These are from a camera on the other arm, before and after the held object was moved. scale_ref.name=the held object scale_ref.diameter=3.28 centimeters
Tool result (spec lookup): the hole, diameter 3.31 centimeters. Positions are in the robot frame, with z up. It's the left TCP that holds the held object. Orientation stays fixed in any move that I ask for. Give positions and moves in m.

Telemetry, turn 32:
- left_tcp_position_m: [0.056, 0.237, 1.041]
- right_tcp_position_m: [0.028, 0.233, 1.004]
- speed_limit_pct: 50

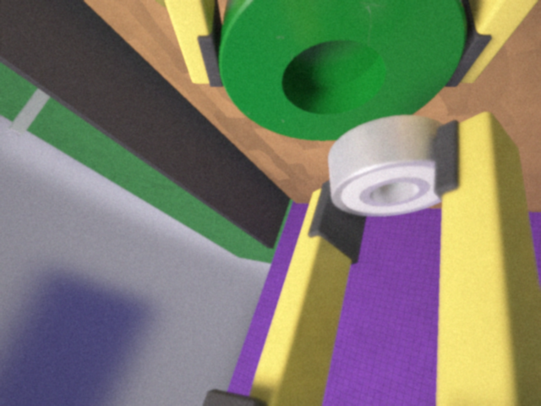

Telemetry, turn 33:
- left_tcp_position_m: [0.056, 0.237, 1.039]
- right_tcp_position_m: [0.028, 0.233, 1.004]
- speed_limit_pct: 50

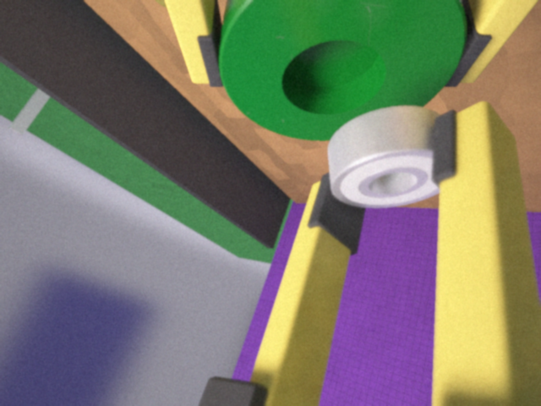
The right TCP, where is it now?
[0.028, 0.233, 1.004]
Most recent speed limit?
50%
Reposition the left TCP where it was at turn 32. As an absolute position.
[0.056, 0.237, 1.041]
